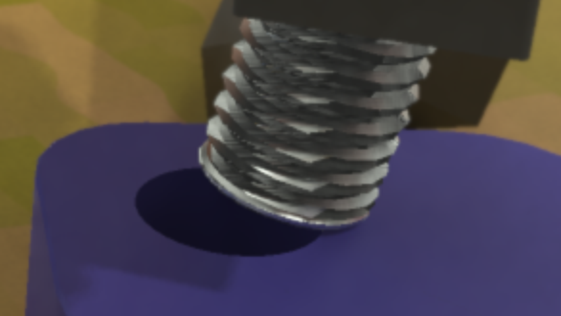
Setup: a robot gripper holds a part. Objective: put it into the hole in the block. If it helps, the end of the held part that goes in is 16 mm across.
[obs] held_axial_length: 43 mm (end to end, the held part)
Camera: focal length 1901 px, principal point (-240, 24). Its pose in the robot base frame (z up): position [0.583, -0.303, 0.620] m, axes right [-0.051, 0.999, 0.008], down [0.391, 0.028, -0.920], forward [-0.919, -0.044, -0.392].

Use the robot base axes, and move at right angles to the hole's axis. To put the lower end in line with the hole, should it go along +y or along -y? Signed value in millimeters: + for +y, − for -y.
-5.0
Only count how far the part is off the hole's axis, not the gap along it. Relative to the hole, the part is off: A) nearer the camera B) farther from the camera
B
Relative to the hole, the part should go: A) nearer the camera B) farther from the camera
A
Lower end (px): (282, 184)
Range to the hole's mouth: 17.3 cm
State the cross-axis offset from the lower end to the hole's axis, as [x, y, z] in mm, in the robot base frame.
[2.2, -5.0, 0.0]
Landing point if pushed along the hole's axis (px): (280, 199)
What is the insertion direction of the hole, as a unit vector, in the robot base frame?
[0.00, 0.00, -1.00]
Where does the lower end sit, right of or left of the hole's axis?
Right
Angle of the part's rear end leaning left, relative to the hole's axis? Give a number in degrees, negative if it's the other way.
-11
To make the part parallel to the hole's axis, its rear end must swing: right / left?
Left
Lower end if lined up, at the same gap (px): (230, 194)
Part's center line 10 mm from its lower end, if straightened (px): (296, 82)
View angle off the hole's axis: 62 degrees
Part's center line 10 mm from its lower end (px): (318, 86)
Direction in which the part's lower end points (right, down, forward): [-0.19, 0.88, 0.43]
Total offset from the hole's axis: 5.4 mm
